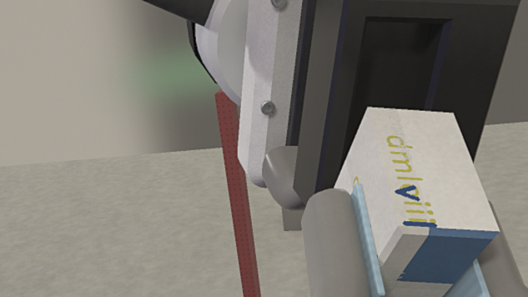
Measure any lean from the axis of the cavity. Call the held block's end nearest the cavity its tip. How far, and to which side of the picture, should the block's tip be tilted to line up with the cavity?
8° to the left

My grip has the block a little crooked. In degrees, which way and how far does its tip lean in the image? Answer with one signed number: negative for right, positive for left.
-8°

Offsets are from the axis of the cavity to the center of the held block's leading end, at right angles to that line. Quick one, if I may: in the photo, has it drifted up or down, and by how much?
Down, 8.4 mm

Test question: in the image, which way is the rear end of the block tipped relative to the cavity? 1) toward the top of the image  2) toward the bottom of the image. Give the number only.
2

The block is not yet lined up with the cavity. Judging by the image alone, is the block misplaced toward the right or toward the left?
Toward the left

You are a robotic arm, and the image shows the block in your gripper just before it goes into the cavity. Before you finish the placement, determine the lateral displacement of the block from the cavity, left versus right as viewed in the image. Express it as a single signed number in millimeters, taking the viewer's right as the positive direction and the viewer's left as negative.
-8.1 mm

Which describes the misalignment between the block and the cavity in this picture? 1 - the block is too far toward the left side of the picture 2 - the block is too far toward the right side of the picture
1
